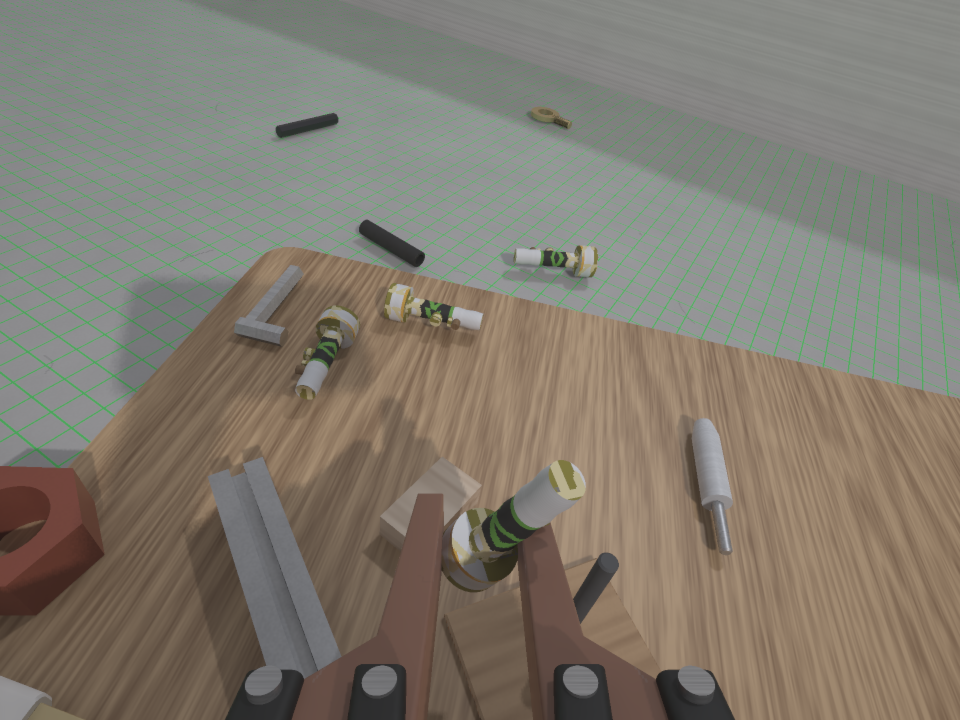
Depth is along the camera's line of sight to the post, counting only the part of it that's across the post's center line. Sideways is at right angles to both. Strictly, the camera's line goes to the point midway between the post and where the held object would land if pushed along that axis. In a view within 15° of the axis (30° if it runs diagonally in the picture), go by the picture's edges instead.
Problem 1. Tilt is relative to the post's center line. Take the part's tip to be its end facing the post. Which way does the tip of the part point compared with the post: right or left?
Left

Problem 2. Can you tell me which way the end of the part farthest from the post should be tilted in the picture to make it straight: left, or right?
Left

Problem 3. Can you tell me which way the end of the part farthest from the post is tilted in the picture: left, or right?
Right

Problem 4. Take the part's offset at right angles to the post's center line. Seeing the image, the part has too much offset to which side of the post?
The left

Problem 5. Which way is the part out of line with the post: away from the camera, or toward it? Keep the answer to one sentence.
It is out of line toward the camera.

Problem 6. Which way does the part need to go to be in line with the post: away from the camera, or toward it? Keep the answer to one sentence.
It needs to go away from the camera.
